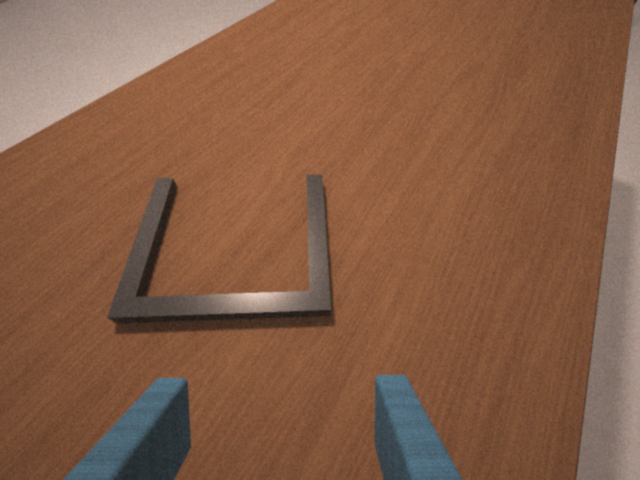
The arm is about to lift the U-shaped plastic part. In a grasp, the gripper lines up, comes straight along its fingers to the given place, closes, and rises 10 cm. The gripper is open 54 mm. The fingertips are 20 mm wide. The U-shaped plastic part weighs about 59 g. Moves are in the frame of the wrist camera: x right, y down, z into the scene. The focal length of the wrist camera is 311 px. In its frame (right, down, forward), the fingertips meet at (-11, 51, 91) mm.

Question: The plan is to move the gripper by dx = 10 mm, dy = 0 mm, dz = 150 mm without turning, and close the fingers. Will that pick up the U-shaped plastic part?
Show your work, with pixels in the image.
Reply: Open fingertips: (283, 305) and (353, 305)
Their height above the table: -12 mm
Way in: a finger hits the U-shaped plastic part at (266, 312).
Answer: No.
